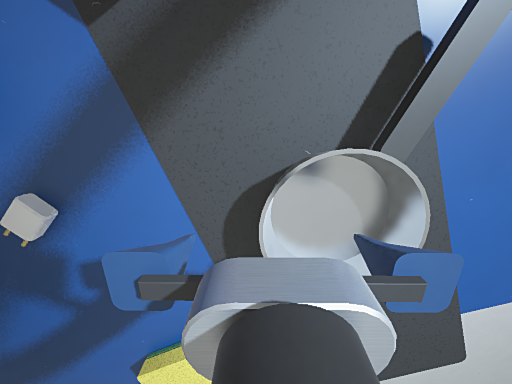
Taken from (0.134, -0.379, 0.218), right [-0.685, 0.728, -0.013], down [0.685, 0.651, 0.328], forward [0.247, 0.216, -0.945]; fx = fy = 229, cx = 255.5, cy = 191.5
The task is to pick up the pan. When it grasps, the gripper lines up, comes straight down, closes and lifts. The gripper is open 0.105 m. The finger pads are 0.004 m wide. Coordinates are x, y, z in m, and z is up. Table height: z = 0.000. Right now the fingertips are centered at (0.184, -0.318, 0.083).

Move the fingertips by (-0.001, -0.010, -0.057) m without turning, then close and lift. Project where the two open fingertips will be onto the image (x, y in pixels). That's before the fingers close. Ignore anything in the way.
(203, 195) and (322, 195)

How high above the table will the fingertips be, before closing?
0.027 m

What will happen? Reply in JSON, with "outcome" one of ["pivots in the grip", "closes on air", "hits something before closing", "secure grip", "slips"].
{"outcome": "pivots in the grip"}
